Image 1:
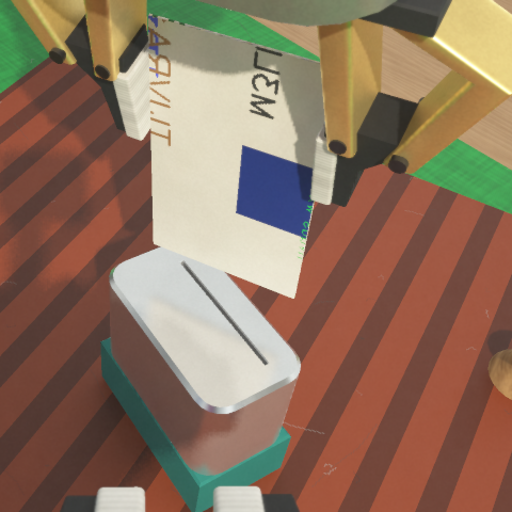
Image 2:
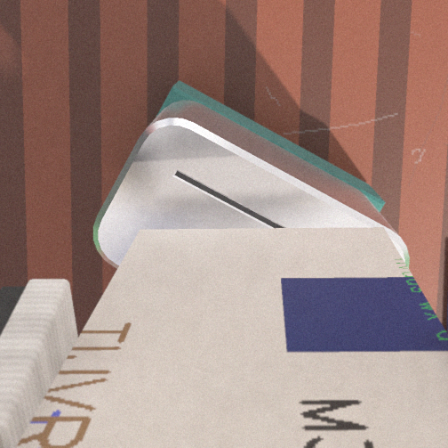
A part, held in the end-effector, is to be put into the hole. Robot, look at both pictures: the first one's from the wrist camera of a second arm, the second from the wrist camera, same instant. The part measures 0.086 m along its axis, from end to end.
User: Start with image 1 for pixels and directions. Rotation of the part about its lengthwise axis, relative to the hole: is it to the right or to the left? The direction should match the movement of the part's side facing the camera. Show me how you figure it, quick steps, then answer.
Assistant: Across its tip, its midline runs from [157, 244] to [290, 297]
Matched to the hole, that would run from [182, 226] to [265, 319]
So it's rolled about 30° to the right
Answer: right
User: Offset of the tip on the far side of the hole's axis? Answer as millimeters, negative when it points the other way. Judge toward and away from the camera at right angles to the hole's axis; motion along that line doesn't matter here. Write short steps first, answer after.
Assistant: Image 1: tip at [221, 270], hole at [221, 309]
Image 2: tip at [261, 230], hole at [273, 225]
Let g be the gap along the axis, d the offset away from image 1's camera, and s the offset to the right in image 1
s ≈ -2.1 mm
In image 1 it looks 13.6 mm out along the axis: 0.65 g + 0.76 d = 13.6
In image 2 it looks 0.5 mm out along the axis: 0.29 g - 0.95 d - 0.13 s = 0.5
Solving: g = 15.6 mm, d = 4.5 mm
Answer: 4.5
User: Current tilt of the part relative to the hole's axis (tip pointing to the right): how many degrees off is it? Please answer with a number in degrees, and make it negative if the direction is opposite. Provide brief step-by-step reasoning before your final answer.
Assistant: Tip at [221, 270]
50 mm back along its center line: [231, 153]
If it were straight, that would be at [239, 154]
The difference has a component of 8.3 px to the left
At about 3.42 px/mm, that's 8.3 / 3.42 = 2.4 mm
Its back end leans asin(2.4 / 50) = 3° that way, so its tip points to the right
Answer: 3
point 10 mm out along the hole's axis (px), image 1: [224, 291]
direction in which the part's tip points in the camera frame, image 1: [0.00, 0.63, 0.78]
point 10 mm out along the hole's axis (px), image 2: [276, 237]
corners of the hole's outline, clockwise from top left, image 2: [180, 173], [365, 271], [362, 275], [178, 177]
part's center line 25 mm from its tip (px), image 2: [262, 273]
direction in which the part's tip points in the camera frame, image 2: [0.01, -0.17, 0.99]
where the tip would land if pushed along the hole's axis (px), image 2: [258, 211]
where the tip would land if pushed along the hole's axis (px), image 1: [217, 299]
